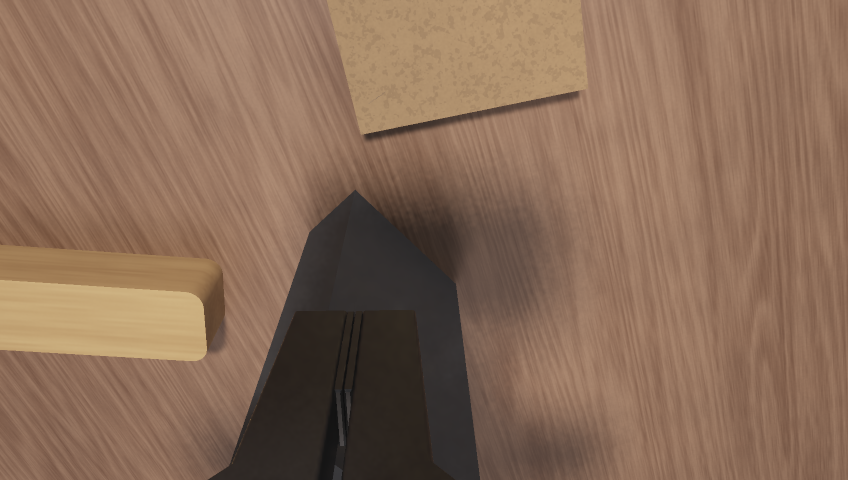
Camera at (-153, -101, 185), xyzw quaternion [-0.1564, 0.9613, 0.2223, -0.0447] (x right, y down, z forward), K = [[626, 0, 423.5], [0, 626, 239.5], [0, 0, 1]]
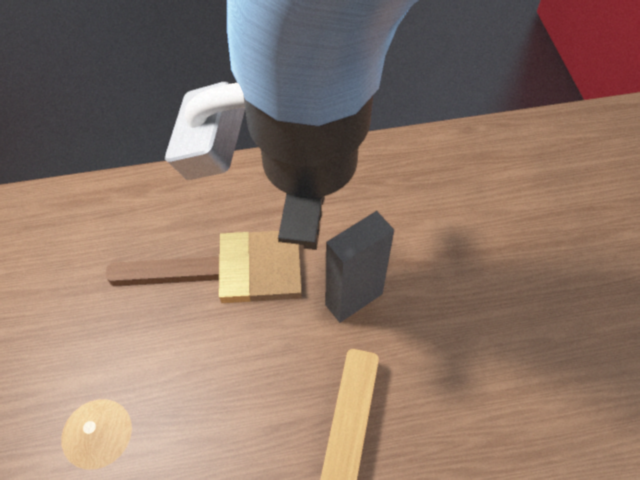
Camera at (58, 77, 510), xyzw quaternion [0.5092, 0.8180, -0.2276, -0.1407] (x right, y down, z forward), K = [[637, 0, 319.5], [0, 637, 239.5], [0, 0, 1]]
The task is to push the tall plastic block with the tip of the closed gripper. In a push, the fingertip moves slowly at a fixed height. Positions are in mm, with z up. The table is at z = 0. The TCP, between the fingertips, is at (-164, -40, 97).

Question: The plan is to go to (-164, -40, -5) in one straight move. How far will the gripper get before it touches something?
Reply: About 79 mm
